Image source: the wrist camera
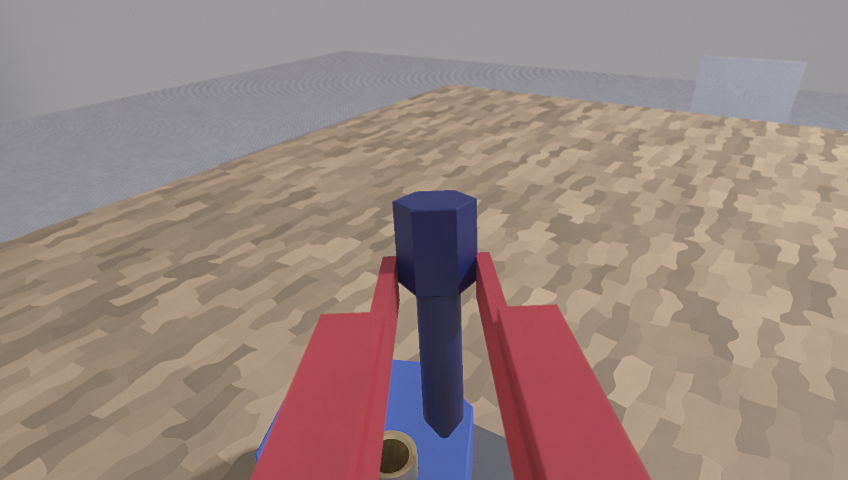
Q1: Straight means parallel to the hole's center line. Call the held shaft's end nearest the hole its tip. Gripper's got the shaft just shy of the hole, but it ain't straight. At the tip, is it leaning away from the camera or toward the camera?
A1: Toward
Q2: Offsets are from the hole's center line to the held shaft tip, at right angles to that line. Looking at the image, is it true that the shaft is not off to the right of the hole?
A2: No
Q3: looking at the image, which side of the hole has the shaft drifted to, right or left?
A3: right
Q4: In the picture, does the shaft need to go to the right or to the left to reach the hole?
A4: It needs to go to the left.
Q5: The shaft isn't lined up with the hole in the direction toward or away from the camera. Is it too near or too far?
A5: Too near
